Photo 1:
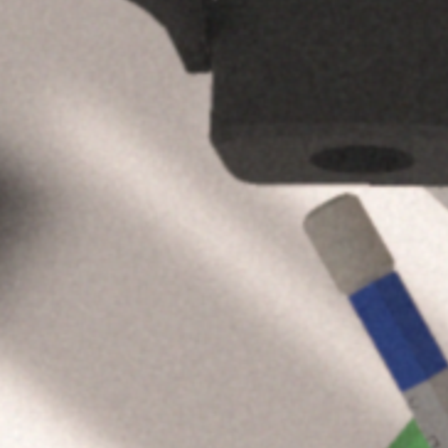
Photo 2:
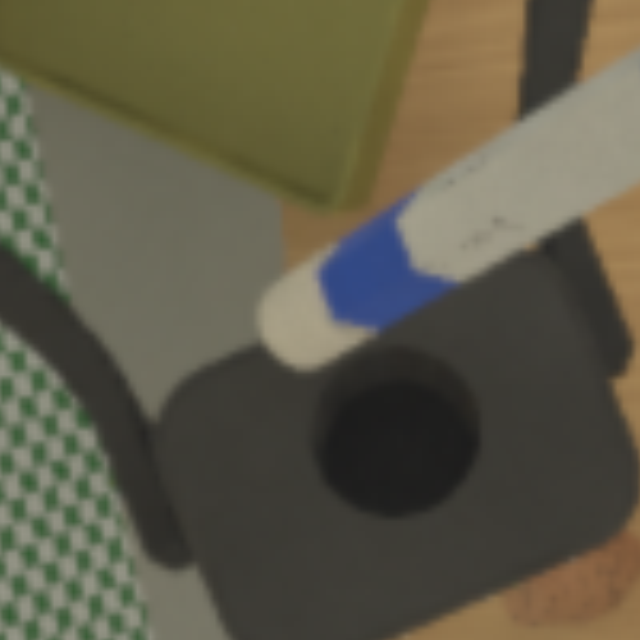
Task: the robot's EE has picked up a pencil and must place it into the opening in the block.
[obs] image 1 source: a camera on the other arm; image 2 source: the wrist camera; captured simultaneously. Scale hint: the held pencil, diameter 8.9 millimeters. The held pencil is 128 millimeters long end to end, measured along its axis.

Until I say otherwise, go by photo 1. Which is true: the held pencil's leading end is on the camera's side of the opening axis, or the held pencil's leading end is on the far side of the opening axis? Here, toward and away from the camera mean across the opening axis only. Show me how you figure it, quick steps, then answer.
Leading end at (326, 204), opening at (362, 160)
Gap along the axis ≈ 9.9 mm
Pushed straight in, it lands at (327, 137)
Its miss has a component of 22.6 px towards the camera
Scale that way ≈ 1.86 px/mm
Offset = 22.6 / 1.86 = 12.2 mm
Answer: Camera's side

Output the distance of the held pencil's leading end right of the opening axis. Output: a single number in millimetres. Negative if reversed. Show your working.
Leading end at (326, 204), opening at (362, 160)
Gap along the axis ≈ 9.9 mm
Pushed straight in, it lands at (327, 137)
Its miss has a component of 35.1 px left
Scale that way ≈ 6.74 px/mm
Offset = 35.1 / 6.74 = 5.2 mm
Answer: -5.2

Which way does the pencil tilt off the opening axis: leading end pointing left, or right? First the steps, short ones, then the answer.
Leading end at (326, 204)
30 mm back along its center line: (431, 391)
If it were straight, that would be at (324, 420)
The difference has a component of 107.6 px right
At about 7.22 px/mm, that's 107.6 / 7.22 = 14.9 mm
Its tail end leans asin(14.9 / 30) = 30° that way, so its leading end points left
Answer: Left
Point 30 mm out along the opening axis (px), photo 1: (361, 352)
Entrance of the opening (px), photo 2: (395, 431)
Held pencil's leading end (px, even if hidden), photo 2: (297, 324)
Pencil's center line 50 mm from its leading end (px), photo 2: (587, 145)
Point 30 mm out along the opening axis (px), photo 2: (392, 399)
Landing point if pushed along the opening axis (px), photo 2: (302, 338)

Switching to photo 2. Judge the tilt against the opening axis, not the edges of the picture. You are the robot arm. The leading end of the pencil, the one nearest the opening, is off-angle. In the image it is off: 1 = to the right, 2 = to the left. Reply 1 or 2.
2

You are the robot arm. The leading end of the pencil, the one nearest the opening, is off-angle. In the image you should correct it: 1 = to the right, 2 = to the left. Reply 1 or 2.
1

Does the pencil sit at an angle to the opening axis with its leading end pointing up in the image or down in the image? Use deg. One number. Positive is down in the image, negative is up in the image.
+8

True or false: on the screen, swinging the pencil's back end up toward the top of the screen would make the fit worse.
True
